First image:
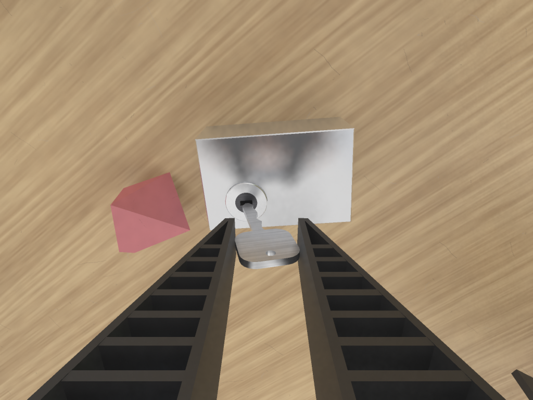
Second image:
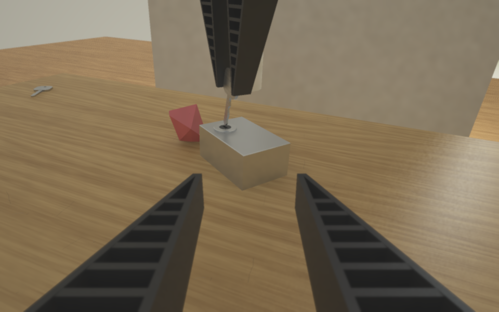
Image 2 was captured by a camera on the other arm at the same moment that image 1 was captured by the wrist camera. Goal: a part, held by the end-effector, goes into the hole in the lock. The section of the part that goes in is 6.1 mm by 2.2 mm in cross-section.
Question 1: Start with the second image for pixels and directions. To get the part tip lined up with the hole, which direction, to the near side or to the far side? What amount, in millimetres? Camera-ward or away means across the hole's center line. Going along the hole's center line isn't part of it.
0.6 mm to the far side
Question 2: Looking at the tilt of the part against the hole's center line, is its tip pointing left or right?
left
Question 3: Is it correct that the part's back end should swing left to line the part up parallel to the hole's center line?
yes
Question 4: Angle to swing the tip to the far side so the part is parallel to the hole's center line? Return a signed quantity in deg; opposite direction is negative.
-12
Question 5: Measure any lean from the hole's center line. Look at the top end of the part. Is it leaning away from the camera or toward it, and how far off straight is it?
Toward the camera, 12 degrees
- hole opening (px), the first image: (246, 202)
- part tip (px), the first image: (247, 205)
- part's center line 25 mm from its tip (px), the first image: (256, 225)
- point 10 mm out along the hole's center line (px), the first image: (245, 210)
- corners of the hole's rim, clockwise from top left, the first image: (239, 200), (252, 200), (252, 204), (240, 205)
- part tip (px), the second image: (225, 124)
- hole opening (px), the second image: (225, 127)
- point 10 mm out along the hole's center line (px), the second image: (225, 117)
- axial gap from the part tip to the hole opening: 2.8 mm
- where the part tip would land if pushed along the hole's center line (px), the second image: (225, 127)
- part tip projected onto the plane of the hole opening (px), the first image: (247, 202)
